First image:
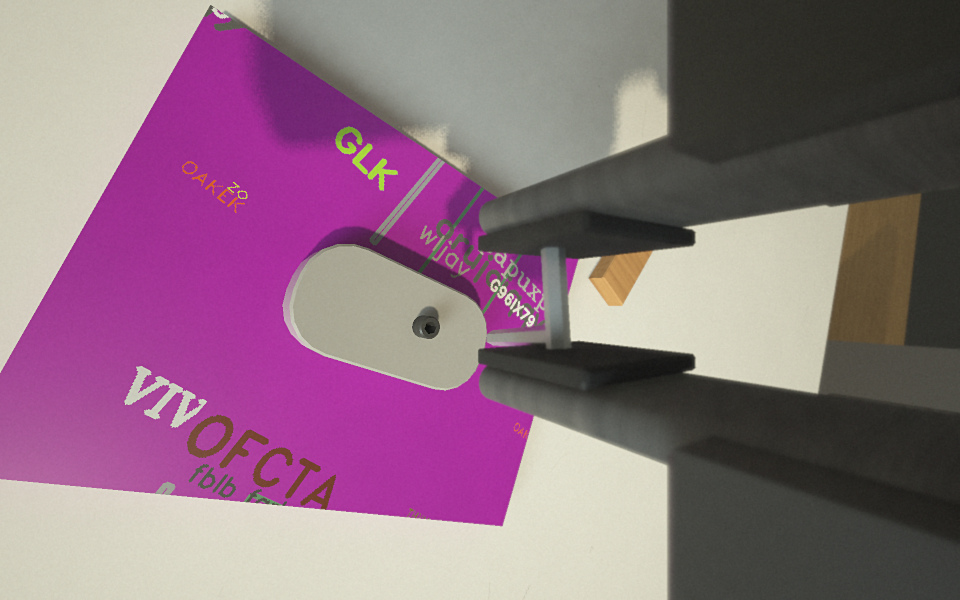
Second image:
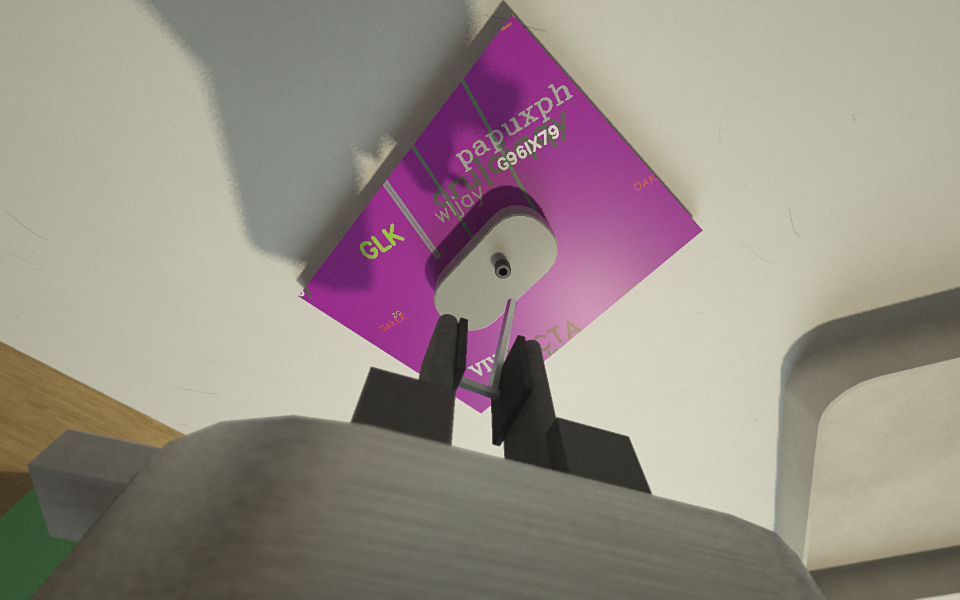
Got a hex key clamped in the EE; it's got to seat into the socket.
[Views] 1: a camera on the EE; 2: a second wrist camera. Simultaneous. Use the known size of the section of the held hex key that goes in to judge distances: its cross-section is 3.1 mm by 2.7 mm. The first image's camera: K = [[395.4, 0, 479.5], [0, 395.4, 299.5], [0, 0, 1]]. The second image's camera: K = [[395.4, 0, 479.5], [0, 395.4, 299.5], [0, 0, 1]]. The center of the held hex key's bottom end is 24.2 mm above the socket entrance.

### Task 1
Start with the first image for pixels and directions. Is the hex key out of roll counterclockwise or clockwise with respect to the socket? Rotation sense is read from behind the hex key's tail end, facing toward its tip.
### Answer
counterclockwise
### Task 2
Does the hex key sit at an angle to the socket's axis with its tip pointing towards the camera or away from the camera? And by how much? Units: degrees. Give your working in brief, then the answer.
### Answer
If it were straight, the hex key would be seen about 36° from end-on
It's seen about 15° from end-on
Its tail end leans 36 - 15 = 21° towards the camera, so its tip points away from the camera
Answer: away, 21°
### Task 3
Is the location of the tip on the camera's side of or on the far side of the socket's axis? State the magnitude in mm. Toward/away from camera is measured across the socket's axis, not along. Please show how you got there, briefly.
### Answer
The first image: tip at (492, 337), socket at (430, 327)
The second image: tip at (512, 301), socket at (503, 271)
Let g be the gap along the axis, d the offset away from the first image's camera, and s the offset downward in the first image
s ≈ 0.3 mm
In the first image it looks 12.8 mm out along the axis: 0.46 g + 0.89 d = 12.8
In the second image it looks 9.2 mm out along the axis: 0.43 g - 0.7 d + 0.57 s = 9.2
Solving: g = 24.1 mm, d = 1.9 mm
Answer: far side, 1.9 mm
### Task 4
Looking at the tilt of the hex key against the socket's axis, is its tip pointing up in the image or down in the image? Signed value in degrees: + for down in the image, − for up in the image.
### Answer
3
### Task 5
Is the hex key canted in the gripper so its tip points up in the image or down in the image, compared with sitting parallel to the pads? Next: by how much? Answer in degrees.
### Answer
down, 6°
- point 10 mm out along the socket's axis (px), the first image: (450, 330)
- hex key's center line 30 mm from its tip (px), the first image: (551, 336)
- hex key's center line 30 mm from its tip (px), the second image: (493, 386)
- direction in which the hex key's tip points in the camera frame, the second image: [0.21, -0.71, 0.67]
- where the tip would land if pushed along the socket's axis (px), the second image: (506, 267)
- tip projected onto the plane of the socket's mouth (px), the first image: (437, 329)
